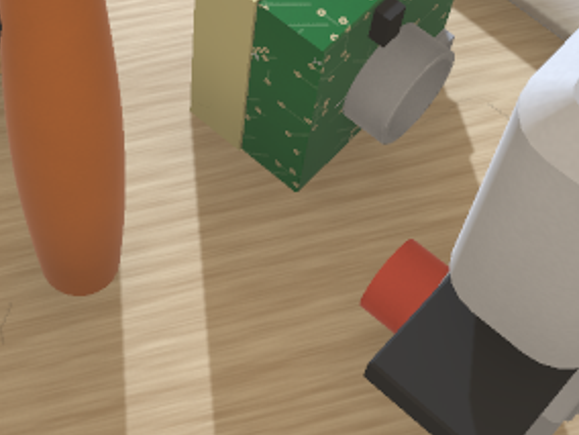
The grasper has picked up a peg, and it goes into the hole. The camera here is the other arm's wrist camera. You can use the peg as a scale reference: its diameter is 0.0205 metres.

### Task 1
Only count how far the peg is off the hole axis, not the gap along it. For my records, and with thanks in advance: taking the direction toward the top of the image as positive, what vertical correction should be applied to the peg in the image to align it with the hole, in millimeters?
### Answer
+38.7 mm

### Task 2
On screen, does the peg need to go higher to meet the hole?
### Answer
Yes

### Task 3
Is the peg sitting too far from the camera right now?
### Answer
No

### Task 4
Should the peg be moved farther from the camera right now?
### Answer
Yes
